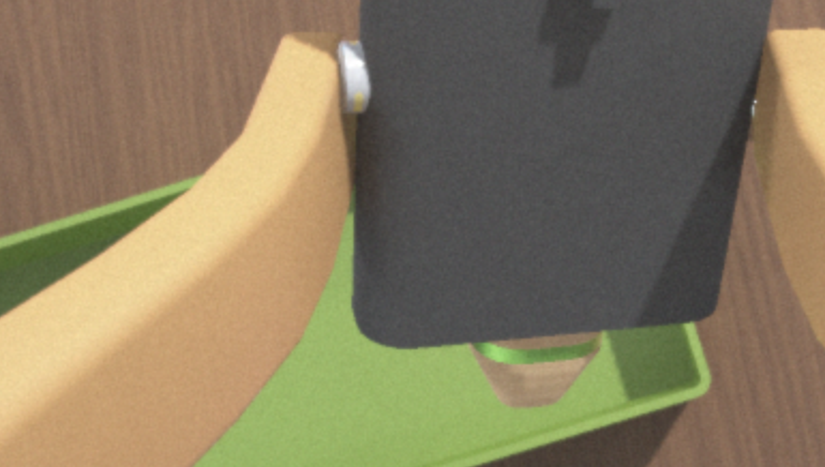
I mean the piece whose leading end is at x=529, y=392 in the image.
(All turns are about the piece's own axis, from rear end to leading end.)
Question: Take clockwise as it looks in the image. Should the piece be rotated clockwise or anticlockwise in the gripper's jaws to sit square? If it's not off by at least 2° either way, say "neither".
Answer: Clockwise
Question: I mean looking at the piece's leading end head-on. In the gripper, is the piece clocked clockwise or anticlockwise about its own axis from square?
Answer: Clockwise
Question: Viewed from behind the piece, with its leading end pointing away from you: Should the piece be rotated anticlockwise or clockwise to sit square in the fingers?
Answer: Clockwise
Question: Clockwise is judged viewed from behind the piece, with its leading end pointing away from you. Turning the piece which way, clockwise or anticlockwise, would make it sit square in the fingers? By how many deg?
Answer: Clockwise, 16°
